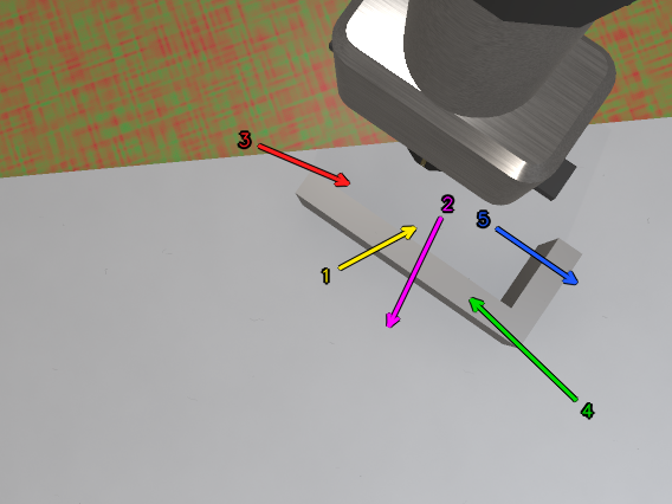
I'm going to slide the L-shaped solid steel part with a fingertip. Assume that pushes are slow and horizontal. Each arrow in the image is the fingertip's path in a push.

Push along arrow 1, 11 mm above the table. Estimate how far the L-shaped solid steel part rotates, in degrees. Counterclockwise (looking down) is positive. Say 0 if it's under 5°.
-24
